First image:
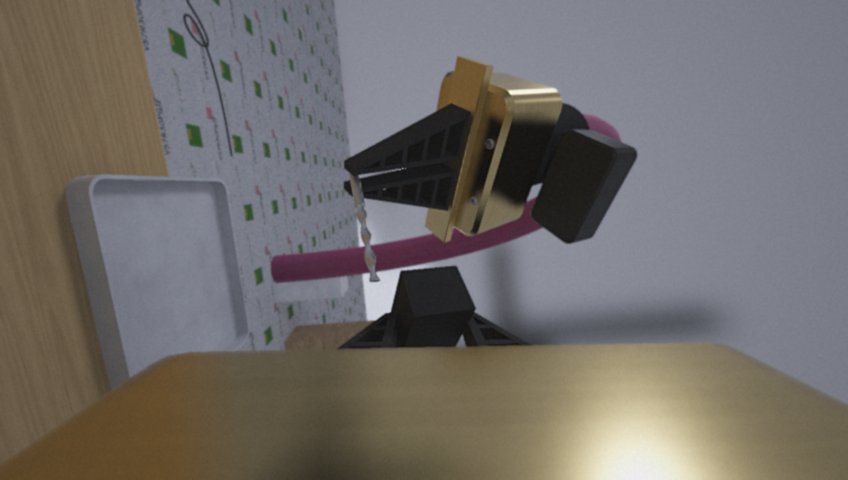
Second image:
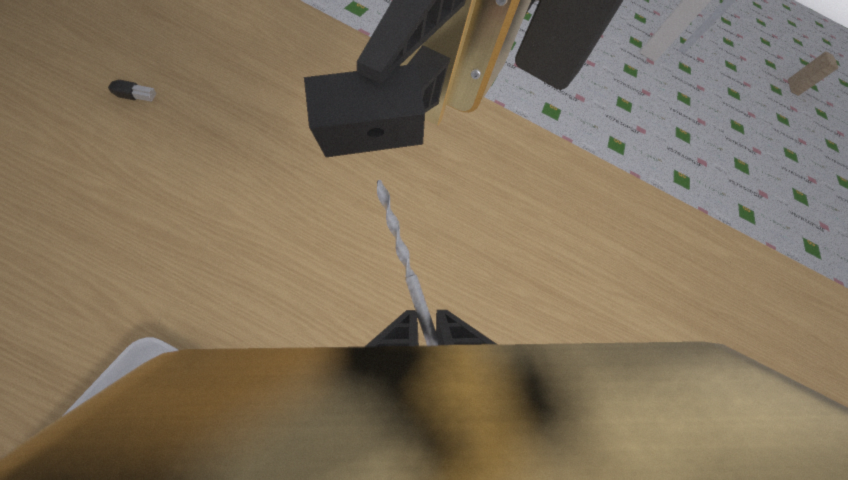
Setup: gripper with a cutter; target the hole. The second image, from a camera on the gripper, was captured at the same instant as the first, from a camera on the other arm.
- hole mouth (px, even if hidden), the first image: (426, 295)
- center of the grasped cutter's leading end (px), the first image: (375, 281)
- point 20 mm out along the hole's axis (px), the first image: (412, 256)
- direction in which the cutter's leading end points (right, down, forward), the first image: [0.25, 0.81, -0.53]
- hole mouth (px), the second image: (375, 132)
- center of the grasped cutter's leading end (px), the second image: (379, 182)
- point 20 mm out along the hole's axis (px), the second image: (384, 188)
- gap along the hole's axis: 10.5 mm
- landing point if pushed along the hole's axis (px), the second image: (375, 156)
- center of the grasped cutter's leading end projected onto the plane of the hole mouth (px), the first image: (380, 303)

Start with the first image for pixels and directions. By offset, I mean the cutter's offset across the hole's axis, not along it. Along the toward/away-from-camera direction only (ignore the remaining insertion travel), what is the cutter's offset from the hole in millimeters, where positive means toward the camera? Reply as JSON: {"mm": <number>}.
{"mm": 3.7}

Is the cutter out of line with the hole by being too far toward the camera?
Yes

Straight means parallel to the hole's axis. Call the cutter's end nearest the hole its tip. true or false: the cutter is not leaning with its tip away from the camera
false

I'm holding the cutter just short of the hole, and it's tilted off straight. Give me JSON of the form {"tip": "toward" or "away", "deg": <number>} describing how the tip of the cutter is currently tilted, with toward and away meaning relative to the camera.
{"tip": "away", "deg": 9}

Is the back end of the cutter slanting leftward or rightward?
It slants rightward.

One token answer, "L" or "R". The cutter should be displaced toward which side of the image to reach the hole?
R

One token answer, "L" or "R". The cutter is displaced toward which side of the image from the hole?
L

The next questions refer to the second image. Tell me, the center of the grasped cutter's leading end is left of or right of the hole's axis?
left
